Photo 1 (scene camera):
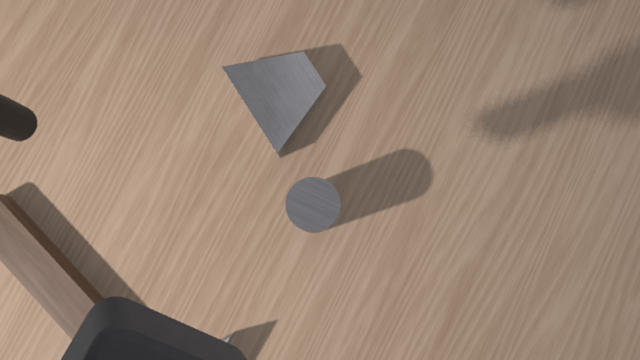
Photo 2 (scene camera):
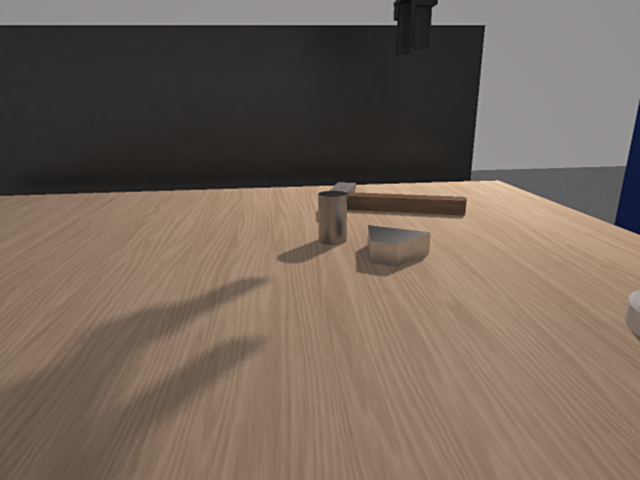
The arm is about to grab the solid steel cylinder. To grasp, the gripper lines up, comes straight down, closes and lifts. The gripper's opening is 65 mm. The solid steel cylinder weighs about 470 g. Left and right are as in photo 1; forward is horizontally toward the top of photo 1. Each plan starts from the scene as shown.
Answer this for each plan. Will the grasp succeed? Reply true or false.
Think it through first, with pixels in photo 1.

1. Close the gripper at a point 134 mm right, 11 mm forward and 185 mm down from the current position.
Open fingertips: [297, 250] and [342, 165]
Their height above the table: 41 mm
Way in: clear.
The fingers overlap it by 20 mm from their tips.
Width at the pads: 35 mm
Once gripped, the pads press on it head-on.
Weight: about 470 g
Center of mass: [313, 206], 5 mm horizontally from the middle of where it's gripped
The pads can hold that.
Answer: true

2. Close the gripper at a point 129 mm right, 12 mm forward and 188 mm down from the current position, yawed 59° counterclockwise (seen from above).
Open fingertips: [287, 166] and [337, 247]
Their height above the table: 38 mm
Way in: clear.
The fingers overlap it by 23 mm from their tips.
Width at the pads: 35 mm
Once gripped, the pads press on it head-on.
Weight: about 470 g
Center of mass: [313, 206], 1 mm horizontally from the middle of where it's gripped
The pads can hold that.
Answer: true

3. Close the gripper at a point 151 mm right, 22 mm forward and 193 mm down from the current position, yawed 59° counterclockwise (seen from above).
Open fingertips: [319, 153] and [368, 232]
Their height above the table: 33 mm
Way in: clear.
The fingers overlap it by 27 mm from their tips.
They meet a corner or a slope.
That's too steep for friction to hold.
Answer: false

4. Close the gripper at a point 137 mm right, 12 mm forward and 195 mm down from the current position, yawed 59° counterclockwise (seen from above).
Open fingertips: [299, 167] and [348, 246]
Their height above the table: 31 mm
Way in: clear.
The fingers overlap it by 29 mm from their tips.
Width at the pads: 35 mm
Once gripped, the pads press on it about 5° from head-on.
Weight: about 470 g
Center of mass: [313, 206], 7 mm horizontally from the middle of where it's gripped
The pads can hold that.
Answer: true

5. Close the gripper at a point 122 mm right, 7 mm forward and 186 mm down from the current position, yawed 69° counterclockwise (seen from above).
Open fingertips: [271, 178] and [334, 250]
Their height above the table: 39 mm
Way in: clear.
The fingers overlap it by 21 mm from their tips.
Width at the pads: 34 mm
Once gripped, the pads press on it about 10° from head-on.
Weight: about 470 g
Center of mass: [313, 206], 9 mm horizontally from the middle of where it's gripped
The pads can hold that.
Answer: true
